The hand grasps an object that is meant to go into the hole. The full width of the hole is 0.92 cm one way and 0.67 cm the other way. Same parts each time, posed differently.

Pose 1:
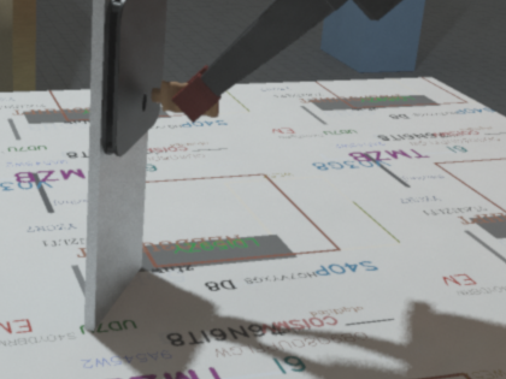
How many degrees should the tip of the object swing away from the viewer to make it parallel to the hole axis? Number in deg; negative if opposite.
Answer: +3.3
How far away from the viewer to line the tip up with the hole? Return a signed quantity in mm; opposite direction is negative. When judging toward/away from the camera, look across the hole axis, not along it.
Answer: -1.2
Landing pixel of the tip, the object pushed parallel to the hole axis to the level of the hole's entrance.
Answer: (146, 93)

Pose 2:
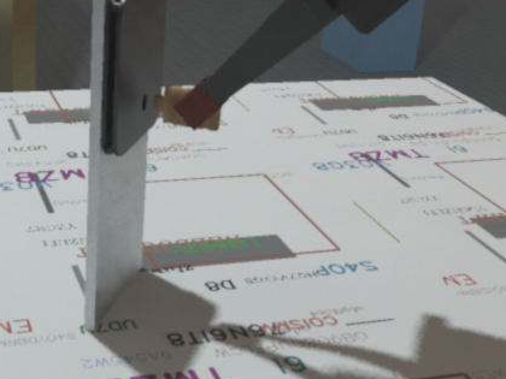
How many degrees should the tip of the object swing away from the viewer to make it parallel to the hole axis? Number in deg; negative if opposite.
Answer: -1.3
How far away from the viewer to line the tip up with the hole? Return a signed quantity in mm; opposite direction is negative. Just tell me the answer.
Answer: +1.2
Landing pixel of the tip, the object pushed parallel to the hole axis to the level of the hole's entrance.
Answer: (144, 100)

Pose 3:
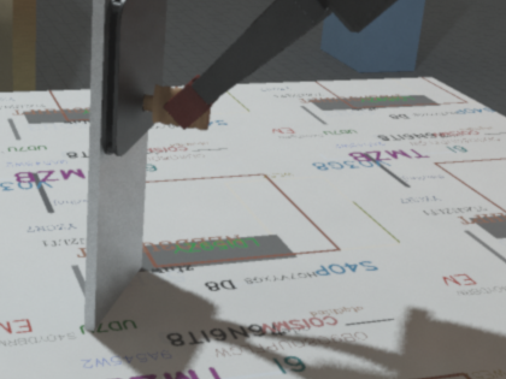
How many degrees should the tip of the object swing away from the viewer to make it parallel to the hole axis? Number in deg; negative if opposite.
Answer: 0.0
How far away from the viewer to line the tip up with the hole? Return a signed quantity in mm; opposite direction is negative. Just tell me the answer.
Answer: 0.0
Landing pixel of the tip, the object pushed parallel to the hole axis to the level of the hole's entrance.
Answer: (144, 102)

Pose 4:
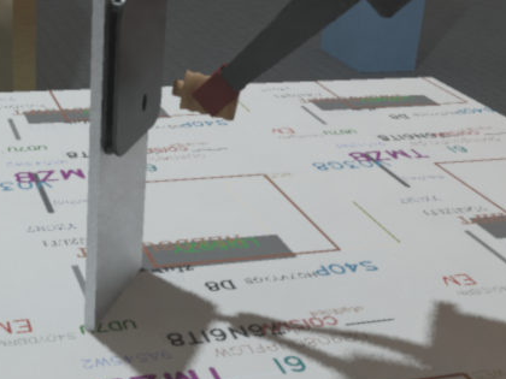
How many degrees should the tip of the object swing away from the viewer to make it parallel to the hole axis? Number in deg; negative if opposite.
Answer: +2.4
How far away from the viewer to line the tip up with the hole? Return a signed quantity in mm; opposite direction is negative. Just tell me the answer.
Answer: -9.0
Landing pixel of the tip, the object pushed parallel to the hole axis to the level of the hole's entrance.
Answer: (152, 84)

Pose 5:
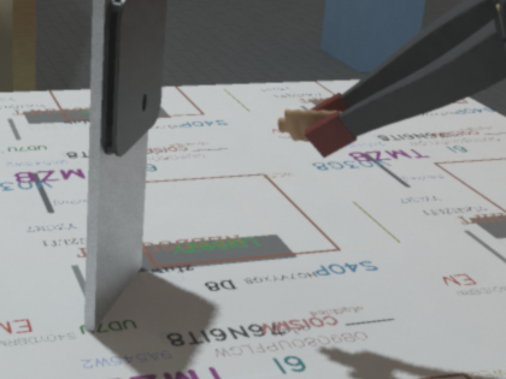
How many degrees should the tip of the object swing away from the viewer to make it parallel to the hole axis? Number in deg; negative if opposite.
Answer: -16.8
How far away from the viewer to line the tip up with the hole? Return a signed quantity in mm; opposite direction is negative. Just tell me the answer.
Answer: -1.5
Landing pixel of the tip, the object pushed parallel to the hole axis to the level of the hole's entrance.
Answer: (145, 104)

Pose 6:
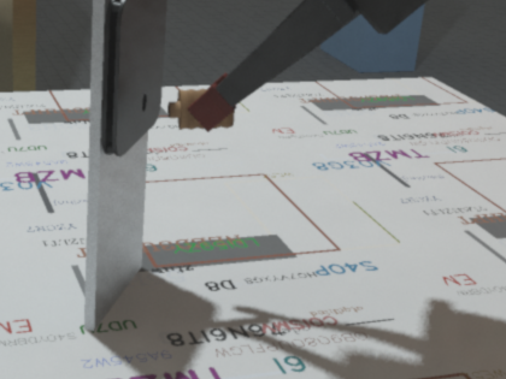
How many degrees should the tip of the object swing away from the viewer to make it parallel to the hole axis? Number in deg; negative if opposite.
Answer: +31.1
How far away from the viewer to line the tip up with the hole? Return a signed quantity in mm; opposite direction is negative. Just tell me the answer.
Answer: -0.5
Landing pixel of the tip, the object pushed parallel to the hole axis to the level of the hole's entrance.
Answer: (144, 106)

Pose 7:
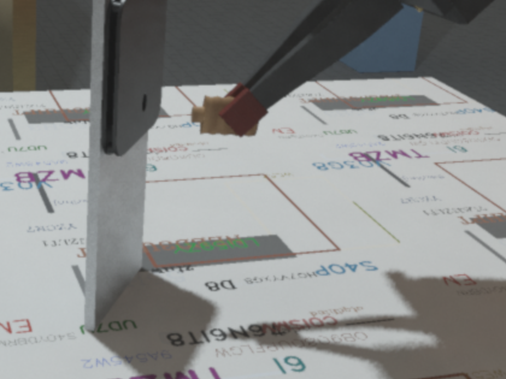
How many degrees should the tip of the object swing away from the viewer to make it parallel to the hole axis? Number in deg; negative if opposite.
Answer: +26.1
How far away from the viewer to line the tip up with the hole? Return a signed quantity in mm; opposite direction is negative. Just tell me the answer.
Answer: +3.3
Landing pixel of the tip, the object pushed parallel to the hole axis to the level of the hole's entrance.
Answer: (141, 106)

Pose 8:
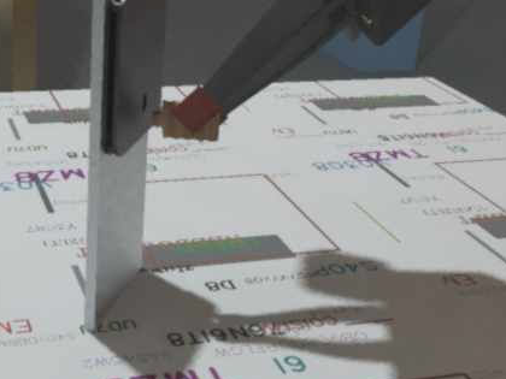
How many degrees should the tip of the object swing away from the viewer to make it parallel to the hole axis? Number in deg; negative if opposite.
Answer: -0.8
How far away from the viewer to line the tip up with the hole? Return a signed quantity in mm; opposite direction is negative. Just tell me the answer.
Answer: -4.1
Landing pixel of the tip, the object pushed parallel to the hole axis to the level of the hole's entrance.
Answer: (144, 117)
